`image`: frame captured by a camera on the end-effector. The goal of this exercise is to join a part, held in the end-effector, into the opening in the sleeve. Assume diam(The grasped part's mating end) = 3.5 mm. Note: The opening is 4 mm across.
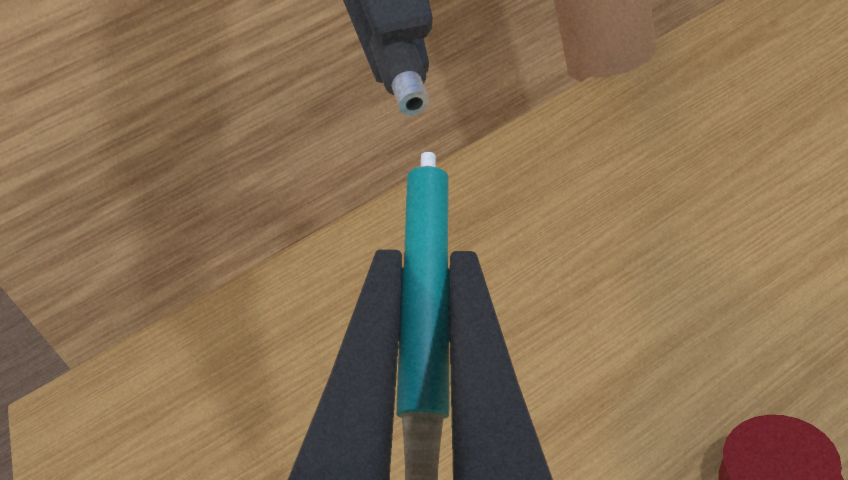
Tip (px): (428,155)
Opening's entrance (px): (414,103)
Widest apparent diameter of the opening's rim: 18 px
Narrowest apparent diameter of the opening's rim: 13 px
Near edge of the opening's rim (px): (412,97)
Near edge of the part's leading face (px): (426,151)
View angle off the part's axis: 58°
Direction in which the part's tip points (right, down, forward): [0.02, -0.90, 0.44]
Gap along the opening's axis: 3 mm
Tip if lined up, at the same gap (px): (417,111)
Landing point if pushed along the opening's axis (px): (425,147)
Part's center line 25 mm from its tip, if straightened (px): (458,236)
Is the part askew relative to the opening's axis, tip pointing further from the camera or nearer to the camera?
Nearer
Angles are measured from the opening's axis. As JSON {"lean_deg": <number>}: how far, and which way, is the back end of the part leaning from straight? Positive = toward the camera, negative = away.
{"lean_deg": -6}
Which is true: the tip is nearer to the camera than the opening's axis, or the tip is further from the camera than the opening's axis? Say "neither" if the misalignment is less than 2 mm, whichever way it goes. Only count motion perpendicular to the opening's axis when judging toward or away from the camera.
Further
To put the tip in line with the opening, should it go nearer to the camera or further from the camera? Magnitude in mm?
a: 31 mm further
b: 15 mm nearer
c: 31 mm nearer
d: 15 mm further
b
